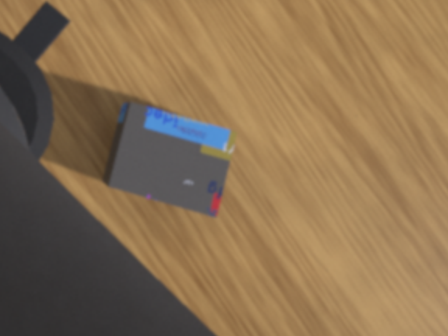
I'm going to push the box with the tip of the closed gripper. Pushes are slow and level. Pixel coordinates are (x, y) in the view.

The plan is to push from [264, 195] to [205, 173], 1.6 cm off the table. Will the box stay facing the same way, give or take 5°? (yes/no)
yes
